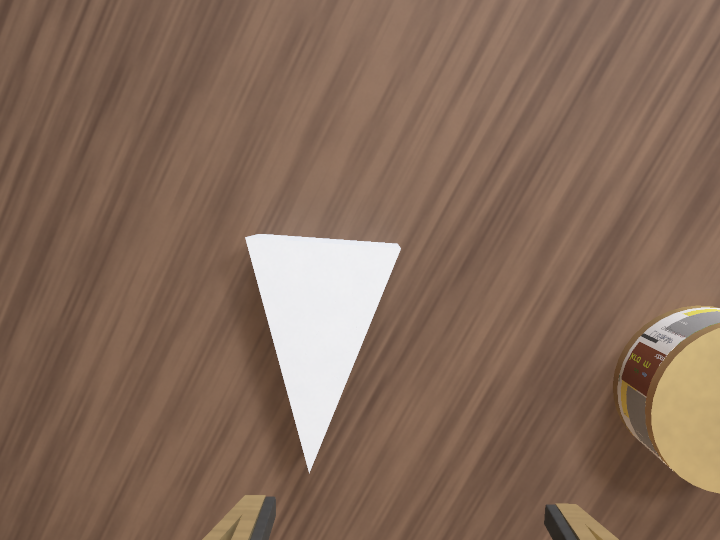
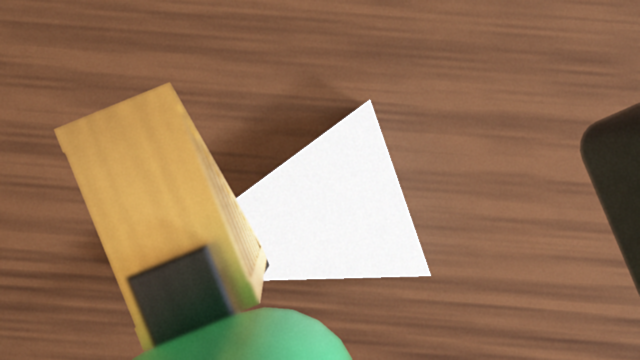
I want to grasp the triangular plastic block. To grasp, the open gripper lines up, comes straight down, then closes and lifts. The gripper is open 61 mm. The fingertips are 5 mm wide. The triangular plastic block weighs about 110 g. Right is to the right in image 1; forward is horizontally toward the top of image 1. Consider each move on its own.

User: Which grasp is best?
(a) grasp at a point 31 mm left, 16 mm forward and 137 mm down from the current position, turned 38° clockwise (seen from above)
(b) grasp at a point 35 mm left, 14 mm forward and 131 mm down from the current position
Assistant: (b)

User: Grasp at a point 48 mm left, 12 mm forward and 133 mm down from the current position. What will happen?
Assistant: A finger hits the triangular plastic block on the way in.

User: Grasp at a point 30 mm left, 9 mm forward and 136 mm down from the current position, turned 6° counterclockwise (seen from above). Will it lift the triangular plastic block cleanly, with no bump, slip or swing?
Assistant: Yes
